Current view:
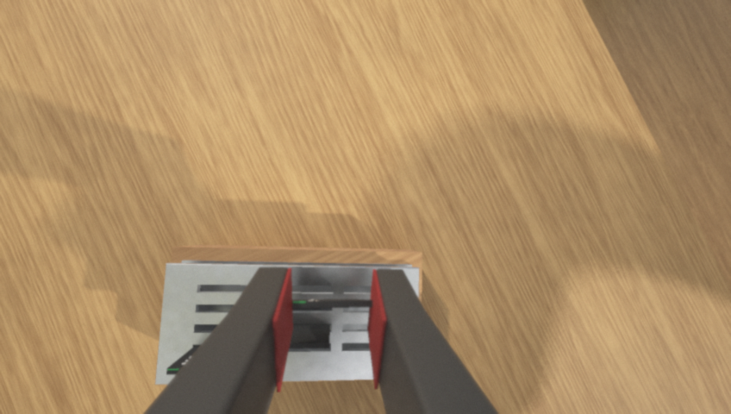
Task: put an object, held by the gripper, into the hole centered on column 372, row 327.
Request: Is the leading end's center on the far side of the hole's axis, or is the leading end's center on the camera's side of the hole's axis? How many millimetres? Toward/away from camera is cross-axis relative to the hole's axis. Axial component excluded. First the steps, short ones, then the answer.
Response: Leading end at [323, 301], hole at [372, 327]
Gap along the axis ≈ 8.0 mm
Pushed straight in, it lands at [323, 297]
Its miss has a component of 39.8 px towards the camera
Scale that way ≈ 2.4 px/mm
Offset = 39.8 / 2.4 = 16.6 mm
=> camera's side, 16.6 mm

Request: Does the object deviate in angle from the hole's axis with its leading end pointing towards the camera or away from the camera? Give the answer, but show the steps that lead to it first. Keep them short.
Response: Leading end at [323, 301]
30 mm back along its center line: [333, 304]
If it were straight, that would be at [319, 325]
The difference has a component of 17.6 px towards the camera
At about 3.44 px/mm, that's 17.6 / 3.44 = 5.1 mm
Its tail end leans asin(5.1 / 30) = 10° that way, so its leading end points away from the camera
=> away

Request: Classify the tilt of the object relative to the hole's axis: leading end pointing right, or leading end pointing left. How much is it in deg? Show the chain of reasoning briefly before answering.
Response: Leading end at [323, 301]
30 mm back along its center line: [333, 304]
If it were straight, that would be at [319, 325]
The difference has a component of 17.1 px right
At about 3.42 px/mm, that's 17.1 / 3.42 = 5.0 mm
Its tail end leans asin(5.0 / 30) = 10° that way, so its leading end points left
=> left, 10 deg
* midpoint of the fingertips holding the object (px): [331, 299]
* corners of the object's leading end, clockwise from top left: [292, 299], [352, 298], [352, 304], [291, 305]
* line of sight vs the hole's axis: 19 deg
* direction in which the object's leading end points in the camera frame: [-0.24, 0.28, 0.93]
